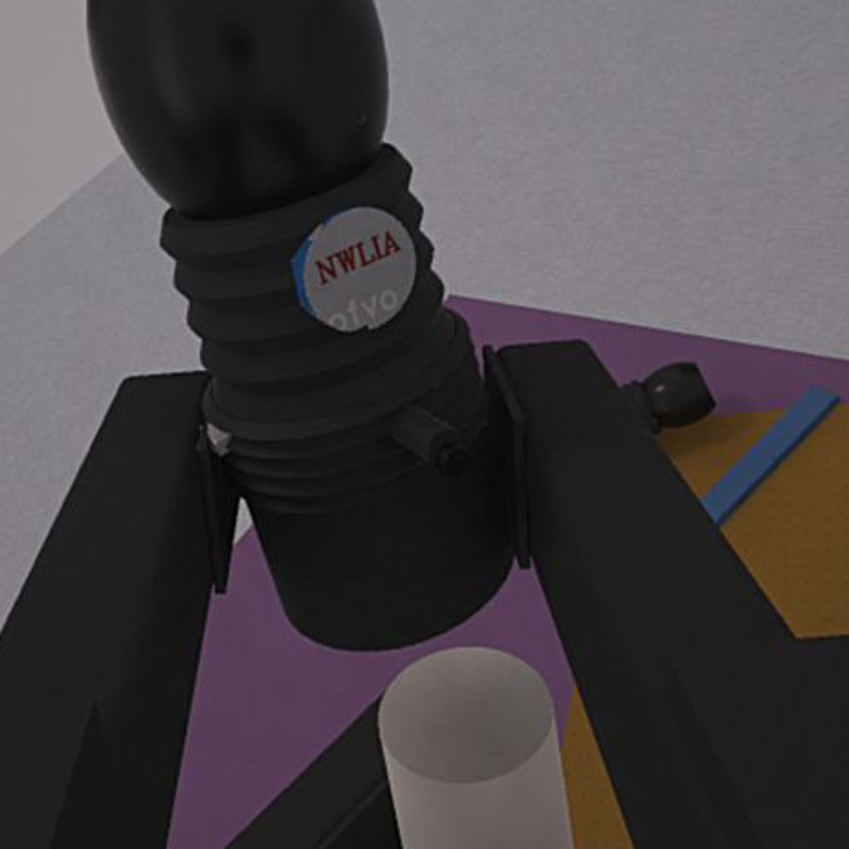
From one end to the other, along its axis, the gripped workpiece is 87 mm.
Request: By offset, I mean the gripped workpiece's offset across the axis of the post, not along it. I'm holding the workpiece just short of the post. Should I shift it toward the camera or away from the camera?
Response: I should shift it away from the camera.

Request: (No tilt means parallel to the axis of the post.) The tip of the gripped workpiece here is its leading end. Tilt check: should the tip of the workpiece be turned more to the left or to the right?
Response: left

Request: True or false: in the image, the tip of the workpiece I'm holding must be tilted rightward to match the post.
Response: False

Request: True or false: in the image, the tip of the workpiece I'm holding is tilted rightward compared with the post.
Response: True

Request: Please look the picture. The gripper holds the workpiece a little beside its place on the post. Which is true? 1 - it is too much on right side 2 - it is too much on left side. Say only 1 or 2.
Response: 2

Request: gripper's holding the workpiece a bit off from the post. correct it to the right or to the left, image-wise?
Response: to the right

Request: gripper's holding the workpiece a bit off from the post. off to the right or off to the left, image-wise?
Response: to the left
